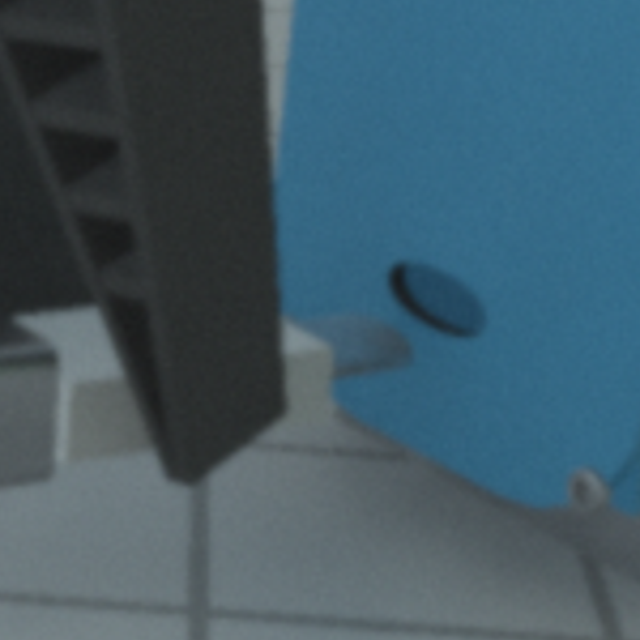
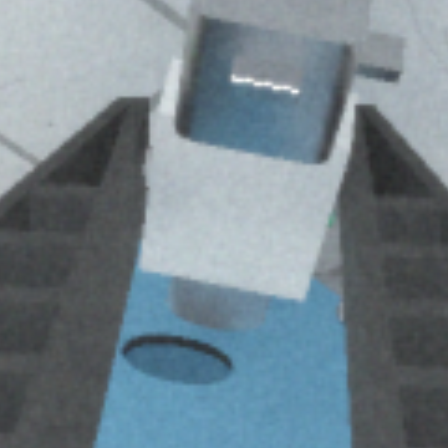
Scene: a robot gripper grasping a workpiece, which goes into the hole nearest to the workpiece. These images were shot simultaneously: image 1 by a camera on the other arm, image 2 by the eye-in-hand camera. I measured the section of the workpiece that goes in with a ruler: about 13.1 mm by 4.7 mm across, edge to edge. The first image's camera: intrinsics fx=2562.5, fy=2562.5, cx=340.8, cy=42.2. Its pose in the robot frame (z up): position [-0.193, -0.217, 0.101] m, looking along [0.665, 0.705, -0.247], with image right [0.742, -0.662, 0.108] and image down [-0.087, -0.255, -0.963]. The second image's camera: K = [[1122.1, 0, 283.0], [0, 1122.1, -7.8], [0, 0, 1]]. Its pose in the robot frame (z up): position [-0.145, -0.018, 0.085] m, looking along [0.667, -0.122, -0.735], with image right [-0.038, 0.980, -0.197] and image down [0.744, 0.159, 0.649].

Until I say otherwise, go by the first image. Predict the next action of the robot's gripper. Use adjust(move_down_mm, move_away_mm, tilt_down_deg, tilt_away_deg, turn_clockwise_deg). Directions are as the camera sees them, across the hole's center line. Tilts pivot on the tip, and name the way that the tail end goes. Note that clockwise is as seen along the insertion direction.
adjust(-2.9, -5.8, 4, -6, 4)

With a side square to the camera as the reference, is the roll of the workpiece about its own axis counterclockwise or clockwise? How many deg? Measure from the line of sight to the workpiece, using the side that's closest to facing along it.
clockwise, 21.0 degrees

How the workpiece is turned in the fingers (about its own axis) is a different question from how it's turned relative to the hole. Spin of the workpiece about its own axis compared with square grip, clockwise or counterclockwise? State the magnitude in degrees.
clockwise, 5.7 degrees
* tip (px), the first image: [378, 340]
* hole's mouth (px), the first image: [436, 299]
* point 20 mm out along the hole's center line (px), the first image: [291, 330]
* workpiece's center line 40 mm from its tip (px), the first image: [41, 388]
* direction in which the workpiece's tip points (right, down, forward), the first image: [0.81, -0.05, 0.58]
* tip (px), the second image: [215, 313]
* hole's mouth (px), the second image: [177, 359]
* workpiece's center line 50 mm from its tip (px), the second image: [269, 57]
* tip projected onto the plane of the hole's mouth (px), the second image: [215, 329]
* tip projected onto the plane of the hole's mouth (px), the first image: [405, 334]

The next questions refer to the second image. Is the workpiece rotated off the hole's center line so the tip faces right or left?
left
